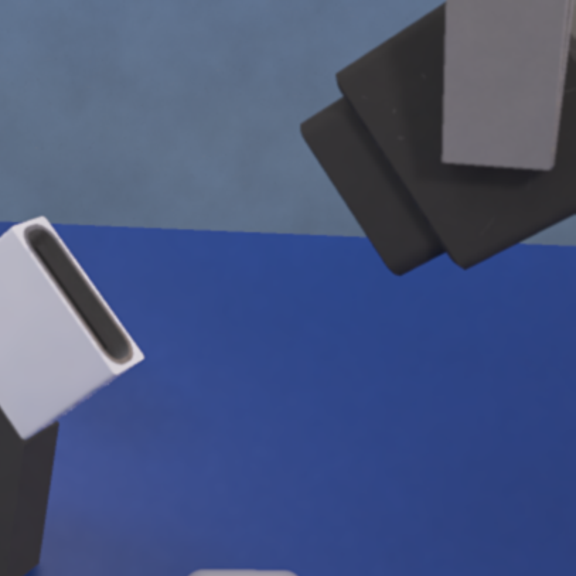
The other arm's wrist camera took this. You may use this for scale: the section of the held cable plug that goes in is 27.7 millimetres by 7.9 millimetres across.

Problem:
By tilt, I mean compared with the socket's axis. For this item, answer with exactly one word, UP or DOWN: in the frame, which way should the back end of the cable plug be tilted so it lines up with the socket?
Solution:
UP
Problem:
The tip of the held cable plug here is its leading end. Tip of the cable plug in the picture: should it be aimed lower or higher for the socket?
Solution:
lower
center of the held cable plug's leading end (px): (351, 198)
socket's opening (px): (78, 292)
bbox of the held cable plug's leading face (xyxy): [298, 122, 404, 275]
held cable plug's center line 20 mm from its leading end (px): (471, 128)
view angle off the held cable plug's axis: 72 deg
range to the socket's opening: 22.5 cm
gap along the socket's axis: 49.5 mm
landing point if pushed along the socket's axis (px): (125, 360)
